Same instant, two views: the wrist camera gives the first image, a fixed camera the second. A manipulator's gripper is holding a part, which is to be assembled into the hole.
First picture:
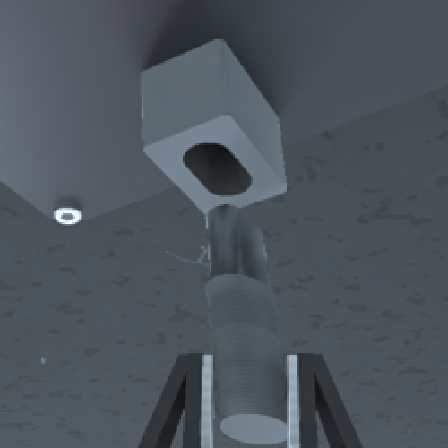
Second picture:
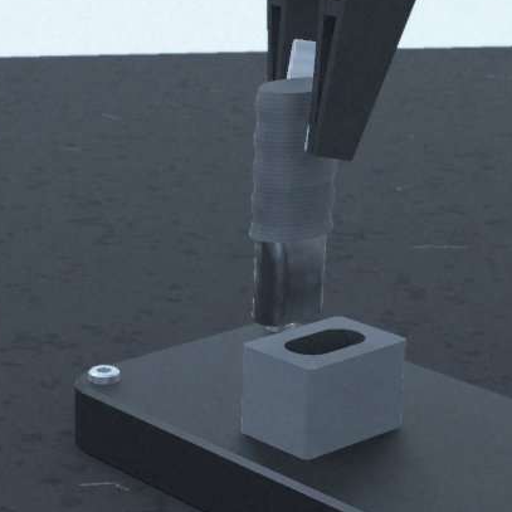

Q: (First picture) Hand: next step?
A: Roll the part 4° clockwise, as seen from its tail end. Shift the part 2 mm to the left and 7 mm toward the viewer. Then guide it straight in.
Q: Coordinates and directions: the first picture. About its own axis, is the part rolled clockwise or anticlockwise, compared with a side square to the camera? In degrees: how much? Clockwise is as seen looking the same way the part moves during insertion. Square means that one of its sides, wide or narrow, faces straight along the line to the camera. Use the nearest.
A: 27° anticlockwise
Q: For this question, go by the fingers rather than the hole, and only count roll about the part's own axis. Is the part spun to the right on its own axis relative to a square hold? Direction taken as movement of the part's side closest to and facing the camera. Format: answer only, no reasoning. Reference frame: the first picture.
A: No
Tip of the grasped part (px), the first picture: (234, 224)
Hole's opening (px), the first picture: (218, 170)
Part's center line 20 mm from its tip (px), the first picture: (246, 333)
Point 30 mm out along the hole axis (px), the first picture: (232, 340)
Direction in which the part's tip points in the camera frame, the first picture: [-0.09, -0.90, 0.42]
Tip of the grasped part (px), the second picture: (287, 315)
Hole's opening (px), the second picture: (325, 341)
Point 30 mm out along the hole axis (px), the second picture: (333, 154)
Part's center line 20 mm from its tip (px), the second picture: (293, 189)
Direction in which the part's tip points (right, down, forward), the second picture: [-0.02, 0.95, 0.31]
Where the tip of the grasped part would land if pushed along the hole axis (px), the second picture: (285, 349)
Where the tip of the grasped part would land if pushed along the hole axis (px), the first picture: (232, 196)
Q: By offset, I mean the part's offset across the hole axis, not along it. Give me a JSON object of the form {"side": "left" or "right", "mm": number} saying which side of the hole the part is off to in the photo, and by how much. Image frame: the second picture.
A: {"side": "left", "mm": 6}
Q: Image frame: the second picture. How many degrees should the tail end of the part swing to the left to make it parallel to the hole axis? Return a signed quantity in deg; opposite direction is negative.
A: +1
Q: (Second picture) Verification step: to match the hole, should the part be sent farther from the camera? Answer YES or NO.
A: YES
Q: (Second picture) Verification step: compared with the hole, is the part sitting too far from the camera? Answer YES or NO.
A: NO
